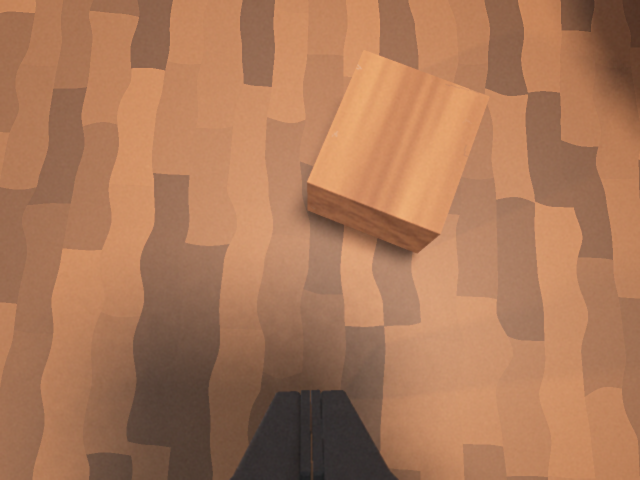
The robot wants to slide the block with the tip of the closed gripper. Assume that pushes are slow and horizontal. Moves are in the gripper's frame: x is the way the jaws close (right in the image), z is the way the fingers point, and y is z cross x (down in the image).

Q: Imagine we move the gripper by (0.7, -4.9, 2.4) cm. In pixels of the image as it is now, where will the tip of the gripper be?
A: (334, 164)

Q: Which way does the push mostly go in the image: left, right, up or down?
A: up

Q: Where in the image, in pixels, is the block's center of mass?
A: (392, 157)

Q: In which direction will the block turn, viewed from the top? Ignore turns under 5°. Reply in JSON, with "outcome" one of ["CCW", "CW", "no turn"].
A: {"outcome": "CW"}
